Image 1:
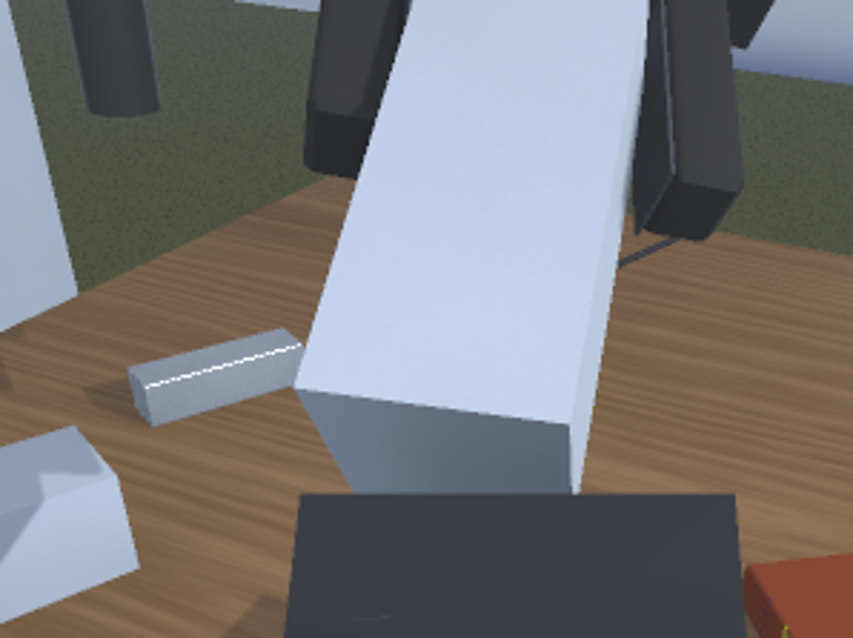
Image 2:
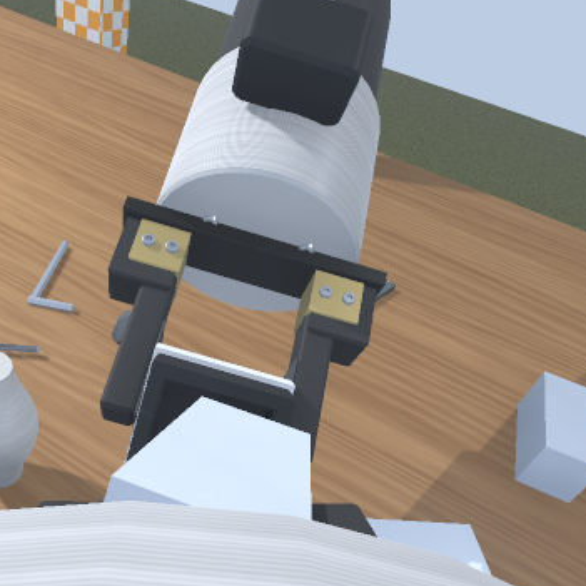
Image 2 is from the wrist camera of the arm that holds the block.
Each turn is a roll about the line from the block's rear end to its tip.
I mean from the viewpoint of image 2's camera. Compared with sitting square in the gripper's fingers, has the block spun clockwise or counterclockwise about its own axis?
Clockwise
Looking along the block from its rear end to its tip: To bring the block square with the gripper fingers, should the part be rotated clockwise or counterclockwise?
Counterclockwise
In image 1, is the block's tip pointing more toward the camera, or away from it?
Toward
